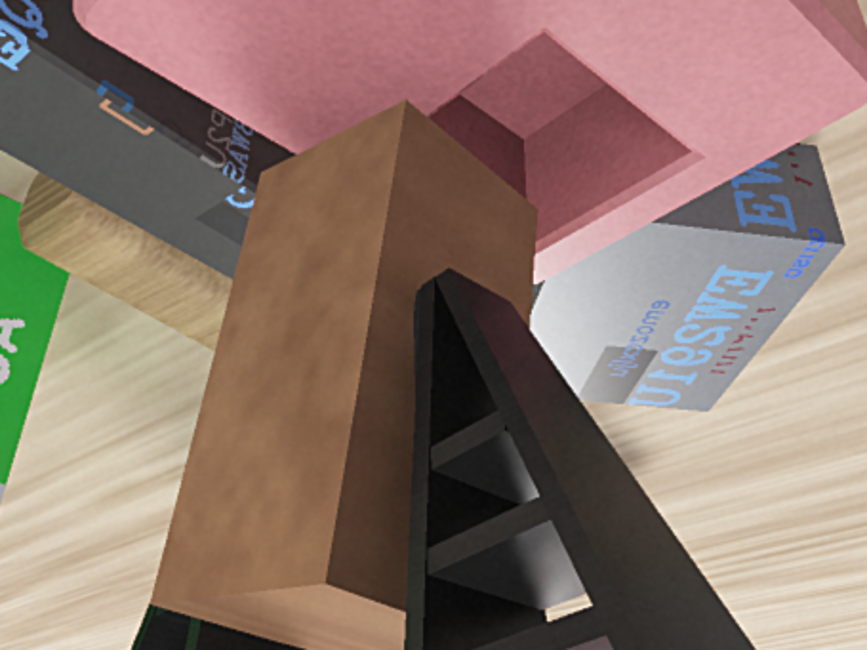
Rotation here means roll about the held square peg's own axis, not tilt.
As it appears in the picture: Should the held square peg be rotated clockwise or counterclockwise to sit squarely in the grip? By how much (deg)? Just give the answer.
counterclockwise, 6°

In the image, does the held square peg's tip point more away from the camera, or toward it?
away
